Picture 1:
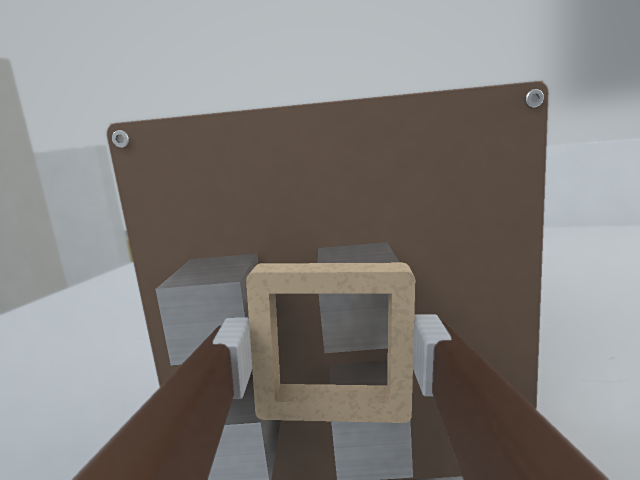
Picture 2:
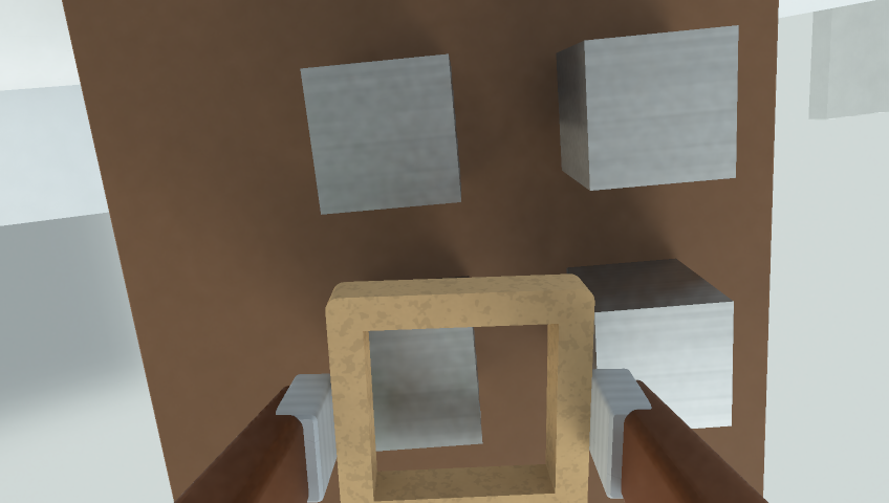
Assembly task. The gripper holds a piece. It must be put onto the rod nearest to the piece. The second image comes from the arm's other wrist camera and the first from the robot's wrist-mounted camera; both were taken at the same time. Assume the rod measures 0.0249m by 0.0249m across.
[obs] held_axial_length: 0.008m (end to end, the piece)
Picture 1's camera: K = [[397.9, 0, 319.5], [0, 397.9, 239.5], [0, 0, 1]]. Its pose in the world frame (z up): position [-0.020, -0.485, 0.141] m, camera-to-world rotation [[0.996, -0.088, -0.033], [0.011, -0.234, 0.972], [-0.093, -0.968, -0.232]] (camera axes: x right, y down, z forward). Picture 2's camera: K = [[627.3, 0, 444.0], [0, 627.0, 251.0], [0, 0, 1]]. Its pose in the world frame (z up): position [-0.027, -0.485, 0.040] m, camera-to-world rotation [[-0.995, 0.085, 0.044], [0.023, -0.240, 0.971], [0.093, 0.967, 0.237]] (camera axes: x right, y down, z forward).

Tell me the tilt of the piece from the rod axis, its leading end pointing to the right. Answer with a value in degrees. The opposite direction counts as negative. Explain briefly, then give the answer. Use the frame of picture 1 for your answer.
Leading end at (332, 335)
10 mm back along its center line: (330, 353)
If it were straight, that would be at (332, 353)
The difference has a component of 2.1 px to the left
At about 3.95 px/mm, that's 2.1 / 3.95 = 0.5 mm
Its back end leans asin(0.5 / 10) = 3° that way, so its leading end points to the right
Final answer: +3
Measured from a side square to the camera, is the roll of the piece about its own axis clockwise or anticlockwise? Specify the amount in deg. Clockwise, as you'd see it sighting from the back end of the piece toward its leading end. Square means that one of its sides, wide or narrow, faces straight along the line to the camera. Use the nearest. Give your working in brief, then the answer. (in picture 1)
Across its leading end, its midline runs from (258, 334) to (408, 335)
Square to the camera, that would run from (258, 328) to (407, 342)
So it's rolled about 6° anticlockwise
Final answer: Anticlockwise, 6 degrees
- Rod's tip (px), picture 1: (362, 311)
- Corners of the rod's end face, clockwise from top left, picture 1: (316, 275), (403, 267), (407, 346), (324, 353)
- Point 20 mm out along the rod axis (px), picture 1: (370, 345)
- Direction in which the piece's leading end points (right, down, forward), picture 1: [0.07, -0.22, 0.97]
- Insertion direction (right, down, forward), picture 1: [0.01, -0.23, 0.97]
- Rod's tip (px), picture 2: (411, 389)
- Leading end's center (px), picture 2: (460, 391)
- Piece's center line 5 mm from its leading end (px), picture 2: (461, 405)
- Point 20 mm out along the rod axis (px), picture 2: (402, 446)
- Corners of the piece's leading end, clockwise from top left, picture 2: (332, 281), (581, 272), (575, 489), (348, 499)
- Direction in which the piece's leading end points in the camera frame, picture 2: [-0.03, -0.25, 0.97]
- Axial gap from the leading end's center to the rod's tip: 7.7 mm
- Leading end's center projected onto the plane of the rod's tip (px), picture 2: (460, 372)
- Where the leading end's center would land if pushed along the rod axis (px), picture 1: (331, 323)
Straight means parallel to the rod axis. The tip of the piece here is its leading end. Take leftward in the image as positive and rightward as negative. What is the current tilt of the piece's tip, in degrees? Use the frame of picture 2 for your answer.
3°
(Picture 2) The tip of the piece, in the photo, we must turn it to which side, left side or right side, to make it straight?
right
